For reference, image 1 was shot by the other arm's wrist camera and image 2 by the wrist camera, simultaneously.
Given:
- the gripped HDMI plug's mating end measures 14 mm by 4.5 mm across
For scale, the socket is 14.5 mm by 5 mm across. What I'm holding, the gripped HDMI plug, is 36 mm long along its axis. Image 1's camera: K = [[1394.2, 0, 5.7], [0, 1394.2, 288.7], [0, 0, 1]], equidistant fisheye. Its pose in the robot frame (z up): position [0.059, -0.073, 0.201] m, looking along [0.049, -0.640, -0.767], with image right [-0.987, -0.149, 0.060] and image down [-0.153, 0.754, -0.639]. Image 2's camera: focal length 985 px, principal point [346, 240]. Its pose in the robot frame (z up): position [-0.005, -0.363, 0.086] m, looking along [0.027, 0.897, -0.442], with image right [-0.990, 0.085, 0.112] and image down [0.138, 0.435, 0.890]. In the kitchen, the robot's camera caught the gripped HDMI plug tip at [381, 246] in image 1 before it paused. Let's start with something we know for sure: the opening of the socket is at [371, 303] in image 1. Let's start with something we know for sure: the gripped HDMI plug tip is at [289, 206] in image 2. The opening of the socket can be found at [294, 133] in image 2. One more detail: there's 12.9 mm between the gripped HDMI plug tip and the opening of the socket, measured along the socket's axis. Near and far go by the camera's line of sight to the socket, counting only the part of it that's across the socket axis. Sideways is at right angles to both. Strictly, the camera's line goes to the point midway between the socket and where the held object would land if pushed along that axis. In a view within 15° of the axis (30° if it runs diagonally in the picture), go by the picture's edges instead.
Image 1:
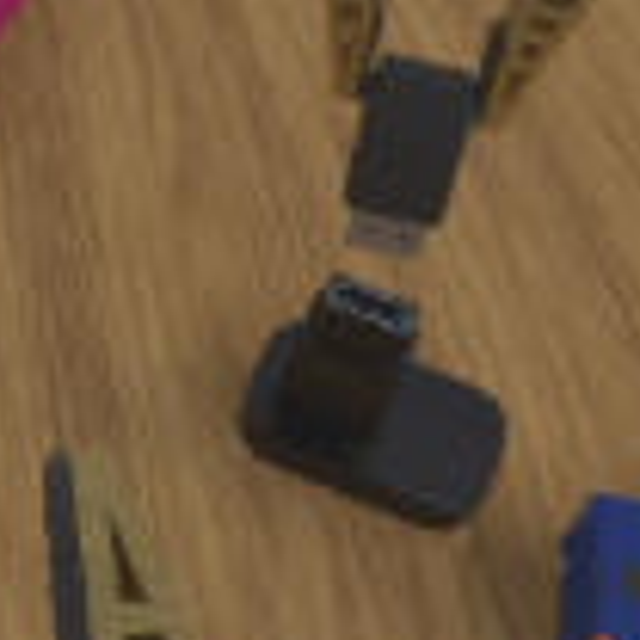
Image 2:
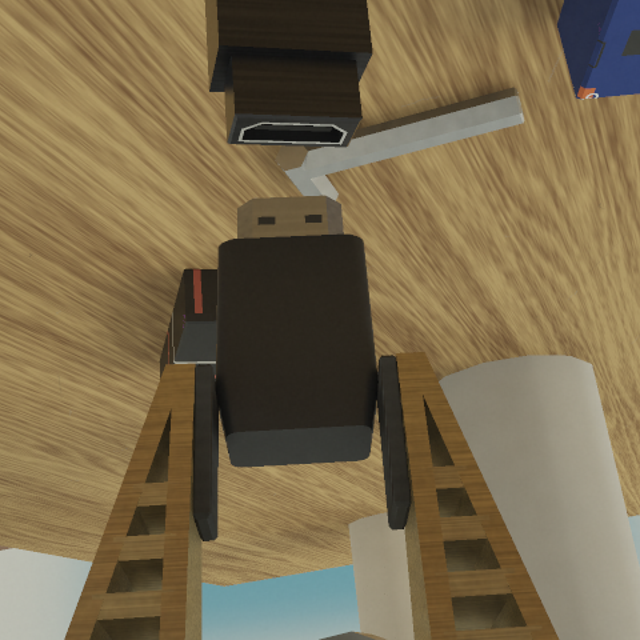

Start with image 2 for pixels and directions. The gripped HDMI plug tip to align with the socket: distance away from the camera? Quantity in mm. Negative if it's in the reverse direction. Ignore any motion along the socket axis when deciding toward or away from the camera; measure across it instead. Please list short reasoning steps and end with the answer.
Image 2: tip at [289, 206], socket at [294, 133]
Image 1: tip at [381, 246], socket at [371, 303]
Let g be the gap along the axis, d the offset away from image 2's camera, and s the offset to the right in image 2
s ≈ -1.4 mm
In image 2 it looks 9.9 mm out along the axis: 0.89 g + 0.46 d = 9.9
In image 1 it looks 10.2 mm out along the axis: 0.61 g - 0.77 d + 0.17 s = 10.2
Solving: g = 12.9 mm, d = -3.4 mm
=> 3.4
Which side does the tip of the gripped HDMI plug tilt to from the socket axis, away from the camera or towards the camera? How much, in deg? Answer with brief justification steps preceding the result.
If it were straight, the gripped HDMI plug would be seen about 67° from end-on
It's seen about 48° from end-on
Its rear end leans 67 - 48 = 19° towards the camera, so its tip points away from the camera
=> Away, 19 degrees
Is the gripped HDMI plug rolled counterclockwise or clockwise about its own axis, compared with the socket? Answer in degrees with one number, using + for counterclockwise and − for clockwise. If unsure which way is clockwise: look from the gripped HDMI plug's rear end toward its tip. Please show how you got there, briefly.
Across its tip, its midline runs from [237, 208] to [341, 204]
Matched to the socket, that would run from [238, 202] to [339, 211]
So it's rolled about 11° counterclockwise
=> 11
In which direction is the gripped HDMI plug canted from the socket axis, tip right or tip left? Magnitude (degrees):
Right, 1 degree
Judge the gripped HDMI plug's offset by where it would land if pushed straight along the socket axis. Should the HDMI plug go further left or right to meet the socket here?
right
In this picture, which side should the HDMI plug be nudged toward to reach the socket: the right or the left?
It should be nudged toward the right.
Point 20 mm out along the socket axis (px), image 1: [396, 239]
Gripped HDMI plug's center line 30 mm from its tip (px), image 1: [419, 103]
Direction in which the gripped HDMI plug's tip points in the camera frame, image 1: [-0.07, 0.80, 0.60]
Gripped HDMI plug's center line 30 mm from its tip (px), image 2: [297, 399]
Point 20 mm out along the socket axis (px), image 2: [304, 263]
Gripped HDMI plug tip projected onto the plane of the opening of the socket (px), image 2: [283, 122]
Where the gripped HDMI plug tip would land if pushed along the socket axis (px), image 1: [365, 287]
